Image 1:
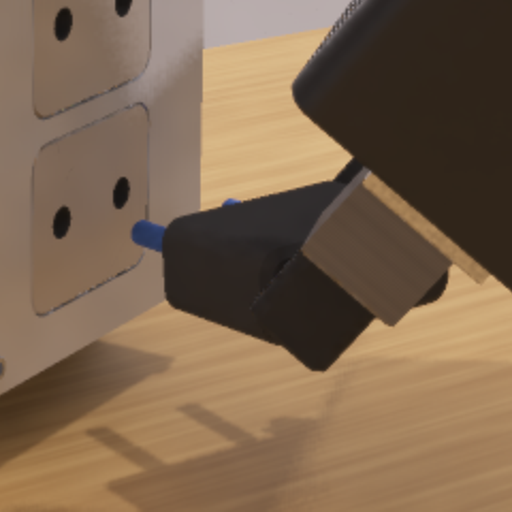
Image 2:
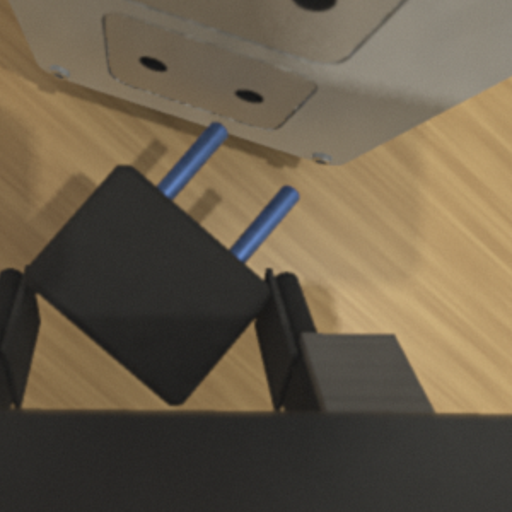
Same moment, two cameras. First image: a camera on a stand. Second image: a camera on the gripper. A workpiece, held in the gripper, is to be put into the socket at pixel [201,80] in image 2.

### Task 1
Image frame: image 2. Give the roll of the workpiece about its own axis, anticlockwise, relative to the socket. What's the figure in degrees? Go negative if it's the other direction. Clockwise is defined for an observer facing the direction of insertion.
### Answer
0
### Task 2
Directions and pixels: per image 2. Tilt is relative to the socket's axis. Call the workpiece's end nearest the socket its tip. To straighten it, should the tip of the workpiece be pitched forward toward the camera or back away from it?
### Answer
The tip should be pitched forward toward the camera.
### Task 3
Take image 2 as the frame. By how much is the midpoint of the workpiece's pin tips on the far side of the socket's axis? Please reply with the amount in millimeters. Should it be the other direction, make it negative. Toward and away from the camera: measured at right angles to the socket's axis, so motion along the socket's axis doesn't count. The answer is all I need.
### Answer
6.4
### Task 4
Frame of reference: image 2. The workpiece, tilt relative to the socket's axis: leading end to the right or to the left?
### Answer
right
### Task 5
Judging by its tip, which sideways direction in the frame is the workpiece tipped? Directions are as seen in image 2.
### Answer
Right
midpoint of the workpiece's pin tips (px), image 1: [184, 221]
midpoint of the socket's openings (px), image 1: [92, 207]
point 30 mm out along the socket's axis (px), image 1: [246, 239]
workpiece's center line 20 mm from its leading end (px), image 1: [254, 243]
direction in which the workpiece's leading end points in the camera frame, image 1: [-0.56, -0.13, 0.82]
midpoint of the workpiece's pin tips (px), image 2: [257, 159]
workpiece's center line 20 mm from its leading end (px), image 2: [192, 234]
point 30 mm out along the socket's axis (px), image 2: [153, 234]
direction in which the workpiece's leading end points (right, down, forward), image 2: [0.65, -0.76, 0.06]
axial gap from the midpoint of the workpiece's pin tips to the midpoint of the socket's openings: 9.3 mm
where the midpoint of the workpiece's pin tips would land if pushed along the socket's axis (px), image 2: [271, 114]
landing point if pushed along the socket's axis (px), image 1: [138, 211]
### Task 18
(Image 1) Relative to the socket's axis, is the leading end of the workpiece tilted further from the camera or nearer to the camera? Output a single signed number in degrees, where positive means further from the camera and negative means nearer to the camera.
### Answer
24
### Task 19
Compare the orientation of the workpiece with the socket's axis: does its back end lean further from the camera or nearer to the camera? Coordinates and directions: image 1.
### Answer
nearer
